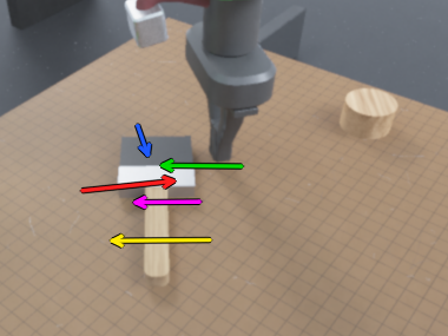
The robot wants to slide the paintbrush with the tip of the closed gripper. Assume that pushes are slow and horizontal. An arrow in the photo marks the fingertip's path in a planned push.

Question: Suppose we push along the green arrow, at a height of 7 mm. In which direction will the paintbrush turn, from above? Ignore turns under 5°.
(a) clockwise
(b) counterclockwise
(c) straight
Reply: b
